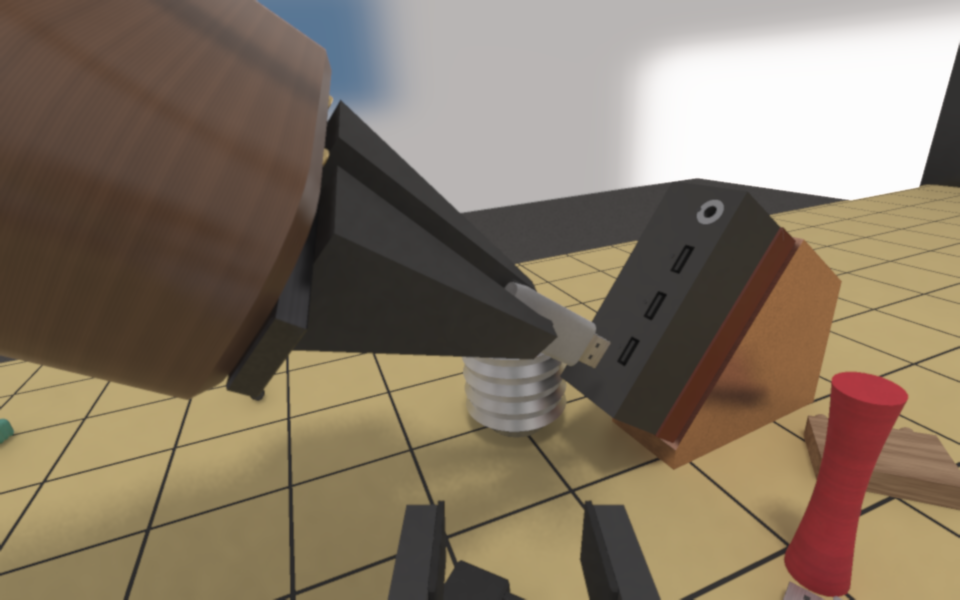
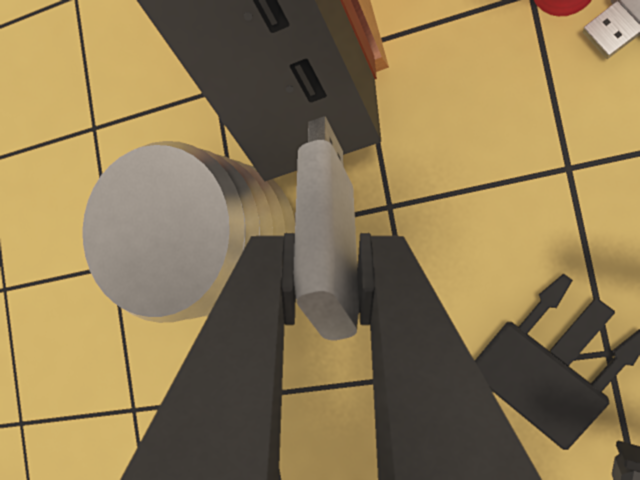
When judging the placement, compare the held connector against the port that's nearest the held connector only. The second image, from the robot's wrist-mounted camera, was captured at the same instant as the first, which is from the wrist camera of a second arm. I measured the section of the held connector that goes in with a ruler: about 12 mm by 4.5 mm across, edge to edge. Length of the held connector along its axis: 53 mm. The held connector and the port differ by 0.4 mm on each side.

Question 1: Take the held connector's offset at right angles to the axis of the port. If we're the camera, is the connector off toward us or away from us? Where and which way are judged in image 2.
away from us

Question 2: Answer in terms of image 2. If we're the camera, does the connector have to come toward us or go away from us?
toward us

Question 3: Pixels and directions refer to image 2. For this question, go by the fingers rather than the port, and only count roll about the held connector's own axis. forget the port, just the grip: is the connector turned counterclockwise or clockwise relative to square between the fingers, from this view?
counterclockwise

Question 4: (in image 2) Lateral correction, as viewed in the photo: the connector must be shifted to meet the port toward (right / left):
Left
